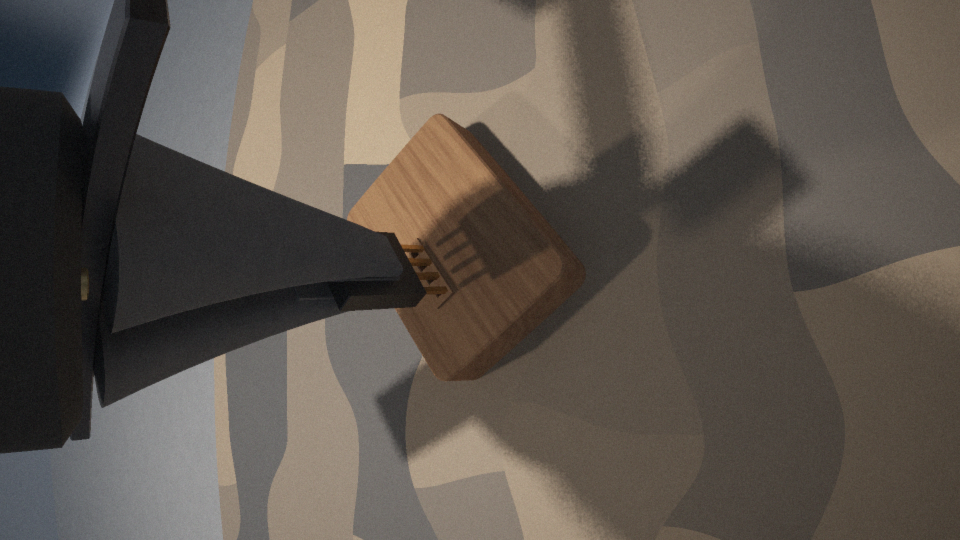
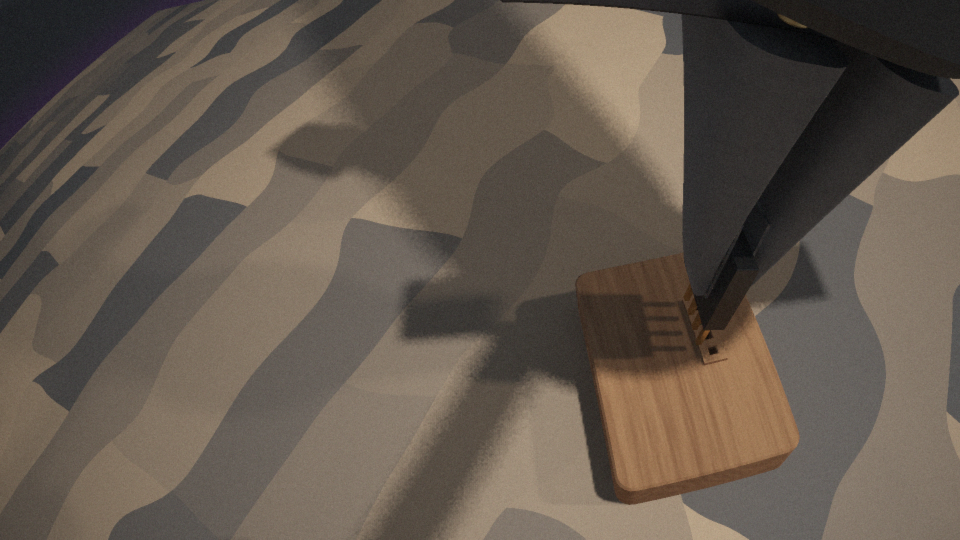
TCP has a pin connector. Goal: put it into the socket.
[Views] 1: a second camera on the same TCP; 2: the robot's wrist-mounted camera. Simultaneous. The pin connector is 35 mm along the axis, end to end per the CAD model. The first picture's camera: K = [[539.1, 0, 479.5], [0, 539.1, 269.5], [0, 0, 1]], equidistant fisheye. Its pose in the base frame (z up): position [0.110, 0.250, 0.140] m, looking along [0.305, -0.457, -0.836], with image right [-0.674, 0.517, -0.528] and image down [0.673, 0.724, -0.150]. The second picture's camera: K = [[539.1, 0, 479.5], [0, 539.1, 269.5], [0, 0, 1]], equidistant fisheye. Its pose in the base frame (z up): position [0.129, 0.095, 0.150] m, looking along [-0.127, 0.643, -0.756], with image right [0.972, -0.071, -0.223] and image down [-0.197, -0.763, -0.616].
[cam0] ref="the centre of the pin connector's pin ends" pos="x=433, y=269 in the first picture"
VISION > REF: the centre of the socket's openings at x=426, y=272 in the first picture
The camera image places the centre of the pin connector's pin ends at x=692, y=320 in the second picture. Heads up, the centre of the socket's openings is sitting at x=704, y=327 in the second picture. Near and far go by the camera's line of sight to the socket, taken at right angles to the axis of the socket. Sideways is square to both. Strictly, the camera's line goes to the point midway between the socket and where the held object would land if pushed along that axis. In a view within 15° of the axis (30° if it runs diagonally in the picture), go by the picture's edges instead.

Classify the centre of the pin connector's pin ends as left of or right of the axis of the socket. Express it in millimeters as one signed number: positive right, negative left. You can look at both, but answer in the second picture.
-4

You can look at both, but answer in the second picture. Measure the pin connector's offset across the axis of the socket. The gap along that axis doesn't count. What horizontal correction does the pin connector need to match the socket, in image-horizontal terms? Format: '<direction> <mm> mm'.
right 4 mm

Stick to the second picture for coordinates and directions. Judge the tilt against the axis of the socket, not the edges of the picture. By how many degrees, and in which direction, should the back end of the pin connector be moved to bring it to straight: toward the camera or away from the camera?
6°, toward the camera

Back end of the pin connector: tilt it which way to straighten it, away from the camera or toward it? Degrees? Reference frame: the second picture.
Toward the camera, 6°

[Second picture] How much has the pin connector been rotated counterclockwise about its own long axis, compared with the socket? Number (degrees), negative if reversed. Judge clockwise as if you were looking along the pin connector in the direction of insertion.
-4

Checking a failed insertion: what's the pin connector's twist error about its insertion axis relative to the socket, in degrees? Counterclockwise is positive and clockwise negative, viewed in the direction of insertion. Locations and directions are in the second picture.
-4°
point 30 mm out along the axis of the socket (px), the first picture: x=353, y=254
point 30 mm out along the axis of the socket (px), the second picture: x=718, y=261
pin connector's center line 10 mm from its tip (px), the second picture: x=703, y=299
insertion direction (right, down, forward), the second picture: [0.22, 0.62, 0.76]
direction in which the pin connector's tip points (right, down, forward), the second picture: [0.00, 0.64, 0.77]
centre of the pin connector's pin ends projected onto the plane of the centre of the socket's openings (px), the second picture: x=691, y=323
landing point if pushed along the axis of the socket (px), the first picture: x=437, y=269

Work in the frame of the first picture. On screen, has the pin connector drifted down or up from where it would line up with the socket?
Up
